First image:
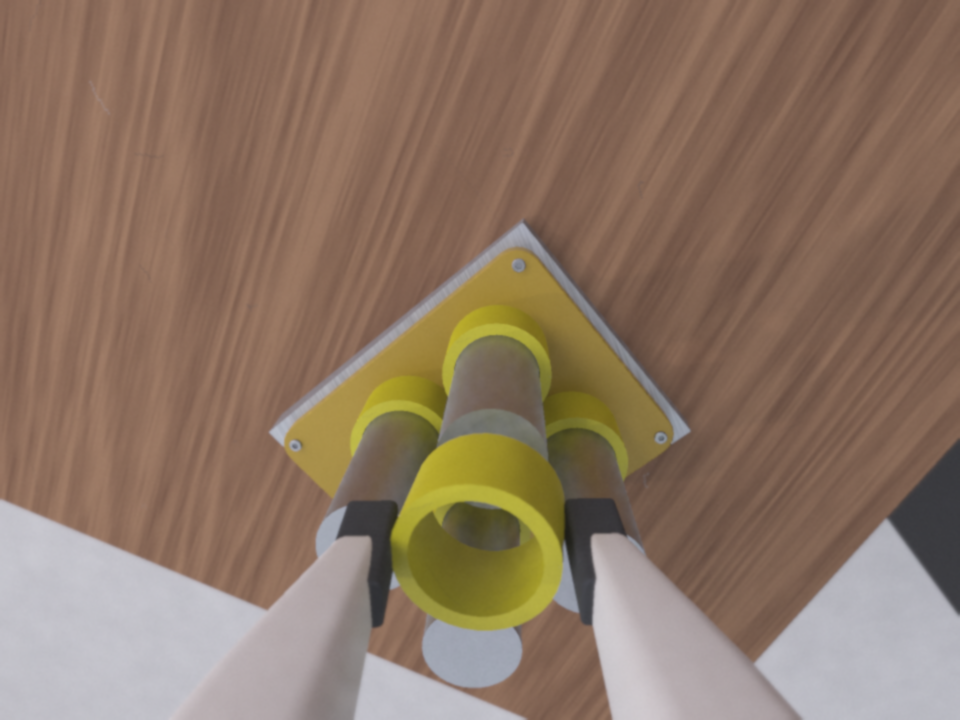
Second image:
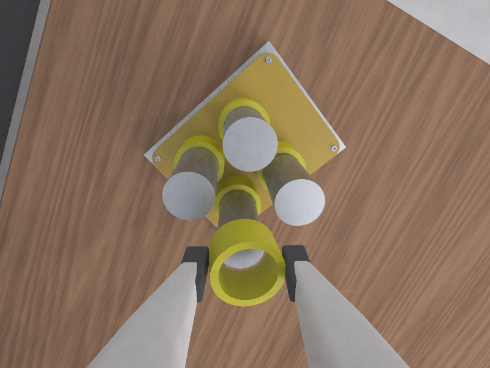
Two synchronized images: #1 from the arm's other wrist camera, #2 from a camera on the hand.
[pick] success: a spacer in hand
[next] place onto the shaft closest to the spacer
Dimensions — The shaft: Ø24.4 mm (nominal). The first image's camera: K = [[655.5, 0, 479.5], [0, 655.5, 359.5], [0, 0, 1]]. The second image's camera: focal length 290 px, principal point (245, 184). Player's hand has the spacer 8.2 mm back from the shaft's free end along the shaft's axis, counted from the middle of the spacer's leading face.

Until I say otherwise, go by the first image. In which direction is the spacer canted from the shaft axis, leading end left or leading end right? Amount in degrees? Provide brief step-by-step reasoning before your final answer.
Leading end at (488, 500)
10 mm back along its center line: (482, 528)
If it were straight, that would be at (486, 528)
The difference has a component of 4.7 px left
At about 5.17 px/mm, that's 4.7 / 5.17 = 0.9 mm
Its rear end leans asin(0.9 / 10) = 5° that way, so its leading end points right
Final answer: Right, 5°
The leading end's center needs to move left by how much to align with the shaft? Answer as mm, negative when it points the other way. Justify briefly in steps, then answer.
Leading end at (488, 500), shaft at (491, 460)
Gap along the axis ≈ 8.2 mm
Pushed straight on, it lands at (489, 480)
Its miss has a component of 0.6 px left
Scale that way ≈ 4.59 px/mm
Offset = 0.6 / 4.59 = 0.1 mm
Final answer: -0.1
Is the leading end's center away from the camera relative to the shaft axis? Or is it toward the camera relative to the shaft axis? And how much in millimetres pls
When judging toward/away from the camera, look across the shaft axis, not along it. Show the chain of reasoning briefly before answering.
The first image: leading end at (488, 500), shaft at (491, 460)
The second image: leading end at (242, 248), shaft at (240, 248)
Let g be the gap along the axis, d the offset away from the first image's camera, and s the offset to the right in the first image
s ≈ -0.1 mm
In the first image it looks 8.3 mm out along the axis: 0.48 g + 0.87 d = 8.3
In the second image it looks 0.3 mm out along the axis: 0.54 g - 0.84 d - 0.09 s = 0.3
Solving: g = 8.3 mm, d = 5.0 mm
Final answer: Away, 5.0 mm
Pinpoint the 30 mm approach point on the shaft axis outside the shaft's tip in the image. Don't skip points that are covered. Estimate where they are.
(486, 544)
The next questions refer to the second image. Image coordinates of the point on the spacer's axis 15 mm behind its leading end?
(246, 267)
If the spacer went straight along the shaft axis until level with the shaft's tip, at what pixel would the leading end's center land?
(241, 239)
